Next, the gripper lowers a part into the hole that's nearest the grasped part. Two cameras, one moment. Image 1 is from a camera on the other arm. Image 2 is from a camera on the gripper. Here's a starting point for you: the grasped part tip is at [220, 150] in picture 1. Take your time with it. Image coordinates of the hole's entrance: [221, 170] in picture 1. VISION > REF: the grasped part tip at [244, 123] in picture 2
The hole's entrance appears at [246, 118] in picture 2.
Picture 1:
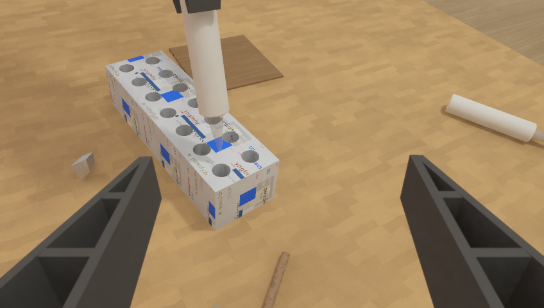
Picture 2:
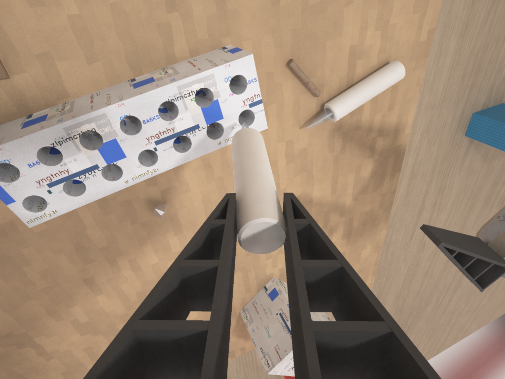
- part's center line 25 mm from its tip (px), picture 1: [214, 113]
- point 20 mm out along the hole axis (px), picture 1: [221, 147]
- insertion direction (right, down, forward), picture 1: [-0.09, 0.72, 0.69]
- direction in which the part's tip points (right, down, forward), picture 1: [0.08, 0.88, 0.47]
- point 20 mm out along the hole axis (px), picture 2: [258, 128]
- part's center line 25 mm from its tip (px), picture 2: [247, 141]
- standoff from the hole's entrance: 11.6 mm
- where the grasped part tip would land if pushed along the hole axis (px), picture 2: [237, 117]
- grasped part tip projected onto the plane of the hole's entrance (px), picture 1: [219, 163]
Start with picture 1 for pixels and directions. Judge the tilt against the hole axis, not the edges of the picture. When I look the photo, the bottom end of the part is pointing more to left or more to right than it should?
right
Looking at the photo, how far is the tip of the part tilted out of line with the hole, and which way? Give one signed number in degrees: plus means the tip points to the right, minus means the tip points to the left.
8°
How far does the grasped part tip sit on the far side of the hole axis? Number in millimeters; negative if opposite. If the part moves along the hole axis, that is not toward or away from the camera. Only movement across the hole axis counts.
6.5
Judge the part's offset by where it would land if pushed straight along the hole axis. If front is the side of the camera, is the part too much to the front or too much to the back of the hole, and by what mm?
Too much to the back, 6.5 mm.
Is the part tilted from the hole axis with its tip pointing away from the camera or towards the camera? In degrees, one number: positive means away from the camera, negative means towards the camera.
-17
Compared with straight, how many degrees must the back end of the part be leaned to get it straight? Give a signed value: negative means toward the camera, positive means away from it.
-17°
